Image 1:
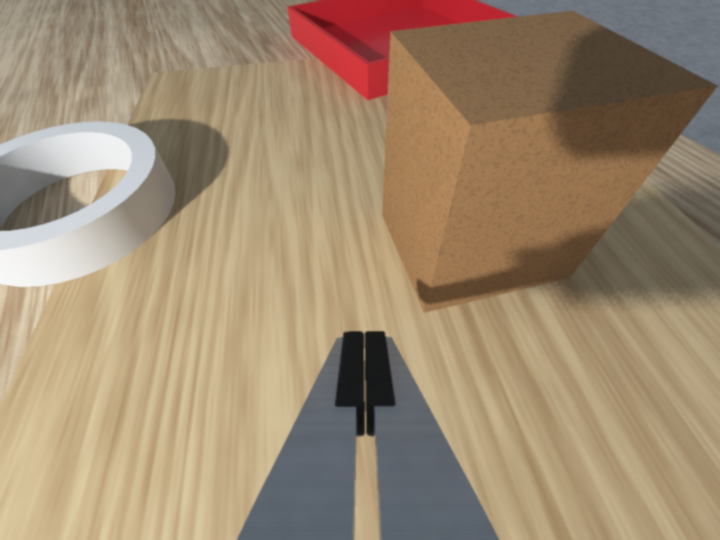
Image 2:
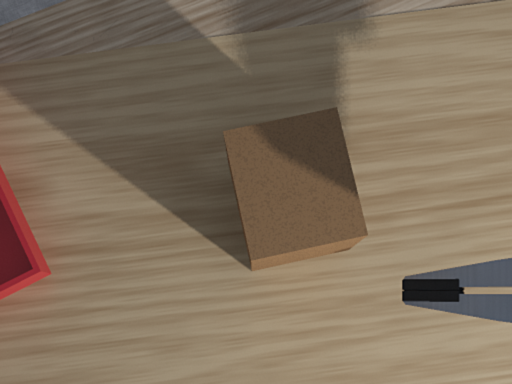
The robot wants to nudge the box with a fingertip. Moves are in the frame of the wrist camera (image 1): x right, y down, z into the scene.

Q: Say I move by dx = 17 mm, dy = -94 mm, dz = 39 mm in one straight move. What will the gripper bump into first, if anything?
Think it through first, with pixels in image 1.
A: Path of the gripper's tip: (364, 343) to (405, 95)
Height above the table: 31 mm to 58 mm
After 60 mm, a finger hits the box at (413, 173).
Answer: The box

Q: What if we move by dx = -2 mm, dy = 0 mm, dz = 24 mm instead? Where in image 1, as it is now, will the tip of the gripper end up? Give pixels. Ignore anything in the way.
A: (359, 328)

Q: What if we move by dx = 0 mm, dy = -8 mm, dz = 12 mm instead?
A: (363, 311)
